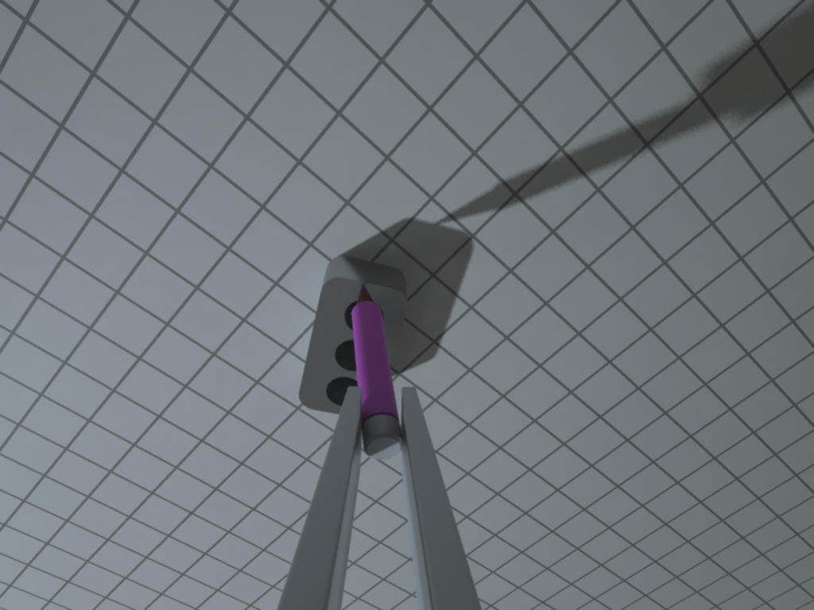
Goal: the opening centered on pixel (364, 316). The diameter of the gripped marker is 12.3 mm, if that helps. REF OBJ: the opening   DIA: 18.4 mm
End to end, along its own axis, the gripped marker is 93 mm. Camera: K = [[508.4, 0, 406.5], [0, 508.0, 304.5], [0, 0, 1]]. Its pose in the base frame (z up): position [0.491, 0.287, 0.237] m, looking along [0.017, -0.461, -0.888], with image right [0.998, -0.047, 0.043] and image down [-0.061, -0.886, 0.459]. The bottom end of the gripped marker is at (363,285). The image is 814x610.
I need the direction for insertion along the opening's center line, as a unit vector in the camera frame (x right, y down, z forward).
[-0.04, -0.46, 0.89]
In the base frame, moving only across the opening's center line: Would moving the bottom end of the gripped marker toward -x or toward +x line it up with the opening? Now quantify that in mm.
-x, 1 mm
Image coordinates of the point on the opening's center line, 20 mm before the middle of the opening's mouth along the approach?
(362,338)
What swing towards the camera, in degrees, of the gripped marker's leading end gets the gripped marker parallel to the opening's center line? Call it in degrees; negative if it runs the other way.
-7
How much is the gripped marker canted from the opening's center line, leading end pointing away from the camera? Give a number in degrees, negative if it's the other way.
-7
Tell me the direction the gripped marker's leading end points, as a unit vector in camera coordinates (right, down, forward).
[-0.14, -0.57, 0.81]
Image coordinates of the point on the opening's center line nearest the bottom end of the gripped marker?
(363,318)
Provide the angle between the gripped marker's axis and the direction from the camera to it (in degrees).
33°
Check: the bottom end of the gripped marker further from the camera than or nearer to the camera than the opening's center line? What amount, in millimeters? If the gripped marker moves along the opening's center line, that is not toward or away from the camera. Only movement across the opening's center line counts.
Nearer, 17 mm
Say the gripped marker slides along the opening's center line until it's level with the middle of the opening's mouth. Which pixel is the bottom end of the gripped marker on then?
(363,284)
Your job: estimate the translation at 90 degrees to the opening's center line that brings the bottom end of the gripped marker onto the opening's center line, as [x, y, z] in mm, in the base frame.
[-1.0, -16.8, 0.0]
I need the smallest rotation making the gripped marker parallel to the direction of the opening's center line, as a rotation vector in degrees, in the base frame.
[-8, -5, 0]
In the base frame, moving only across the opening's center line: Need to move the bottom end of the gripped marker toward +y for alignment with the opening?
No
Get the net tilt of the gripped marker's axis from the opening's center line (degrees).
9°
